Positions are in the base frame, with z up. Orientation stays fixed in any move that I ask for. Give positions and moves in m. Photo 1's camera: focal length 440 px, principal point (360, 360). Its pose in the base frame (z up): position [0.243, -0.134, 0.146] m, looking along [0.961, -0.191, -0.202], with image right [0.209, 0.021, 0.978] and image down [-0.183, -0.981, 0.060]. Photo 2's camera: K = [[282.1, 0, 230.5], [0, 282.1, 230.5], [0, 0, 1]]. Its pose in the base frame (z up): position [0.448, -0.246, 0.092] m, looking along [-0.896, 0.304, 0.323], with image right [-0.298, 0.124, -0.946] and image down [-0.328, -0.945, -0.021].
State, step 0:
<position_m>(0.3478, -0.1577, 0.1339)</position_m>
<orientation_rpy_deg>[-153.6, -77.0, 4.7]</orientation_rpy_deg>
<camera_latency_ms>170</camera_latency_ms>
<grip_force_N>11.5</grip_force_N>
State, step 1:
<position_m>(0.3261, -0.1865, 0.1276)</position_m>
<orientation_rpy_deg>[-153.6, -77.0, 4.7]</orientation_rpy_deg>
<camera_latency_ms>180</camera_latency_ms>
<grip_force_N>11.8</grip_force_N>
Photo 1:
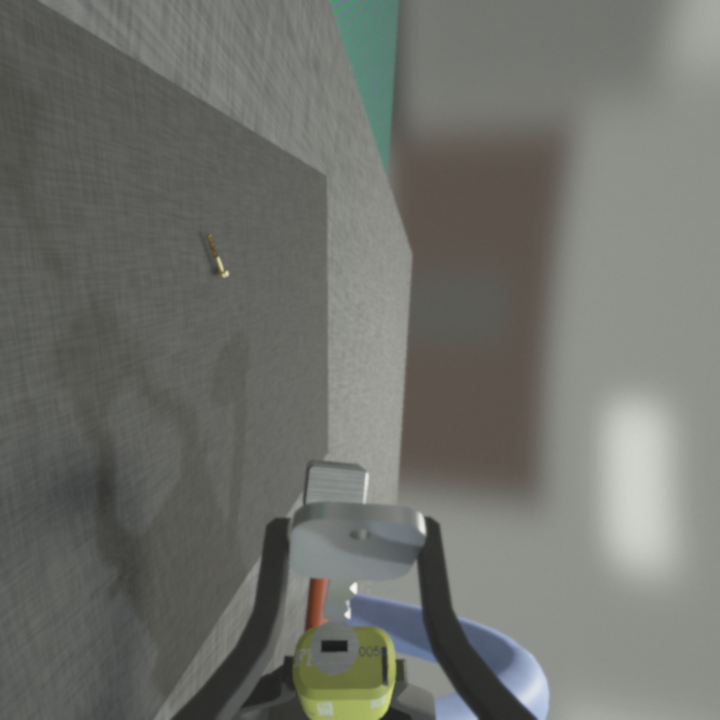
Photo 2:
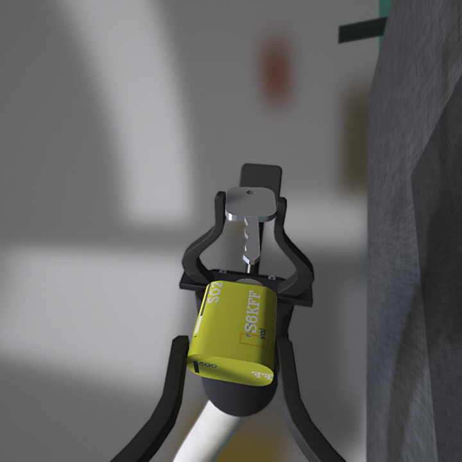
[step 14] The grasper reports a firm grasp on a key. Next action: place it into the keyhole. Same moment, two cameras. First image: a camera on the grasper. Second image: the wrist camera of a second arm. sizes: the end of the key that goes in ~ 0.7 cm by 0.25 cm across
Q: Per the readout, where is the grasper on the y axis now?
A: -0.1865 m
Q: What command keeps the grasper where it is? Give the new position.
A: (0.3261, -0.1865, 0.1276)
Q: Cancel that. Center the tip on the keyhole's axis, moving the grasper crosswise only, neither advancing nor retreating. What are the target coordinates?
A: (0.3230, -0.1883, 0.1280)
